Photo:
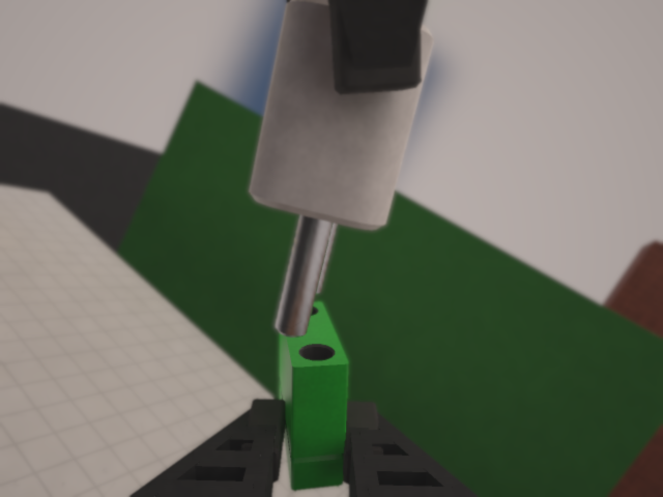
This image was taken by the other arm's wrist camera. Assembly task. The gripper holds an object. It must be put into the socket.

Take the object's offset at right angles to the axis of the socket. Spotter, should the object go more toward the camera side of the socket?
No
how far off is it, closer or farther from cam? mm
closer, 18 mm
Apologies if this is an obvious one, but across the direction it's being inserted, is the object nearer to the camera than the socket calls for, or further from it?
nearer
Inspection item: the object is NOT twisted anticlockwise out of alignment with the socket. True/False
True
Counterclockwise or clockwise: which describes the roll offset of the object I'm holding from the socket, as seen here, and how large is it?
Clockwise, 16°.
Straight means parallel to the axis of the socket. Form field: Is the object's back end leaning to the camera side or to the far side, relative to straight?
The back end leans 2° to the far side.
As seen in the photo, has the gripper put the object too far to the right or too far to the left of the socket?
It has put it too far to the left.
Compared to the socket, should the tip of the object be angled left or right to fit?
Right.
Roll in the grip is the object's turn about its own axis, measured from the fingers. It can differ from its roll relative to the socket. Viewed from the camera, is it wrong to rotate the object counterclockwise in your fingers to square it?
No
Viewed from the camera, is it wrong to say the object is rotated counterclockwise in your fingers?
Yes
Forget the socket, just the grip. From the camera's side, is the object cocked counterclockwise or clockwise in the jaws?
clockwise
